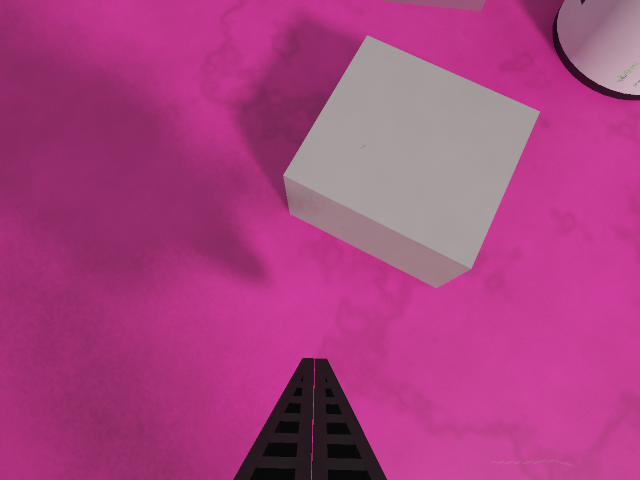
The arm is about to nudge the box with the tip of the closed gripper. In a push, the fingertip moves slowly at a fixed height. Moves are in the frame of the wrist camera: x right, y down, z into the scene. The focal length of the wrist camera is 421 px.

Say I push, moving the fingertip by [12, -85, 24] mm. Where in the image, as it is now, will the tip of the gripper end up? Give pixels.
[345, 142]

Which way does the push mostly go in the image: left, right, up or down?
up

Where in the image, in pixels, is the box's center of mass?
[403, 167]

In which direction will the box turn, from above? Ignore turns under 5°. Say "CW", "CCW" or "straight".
CW
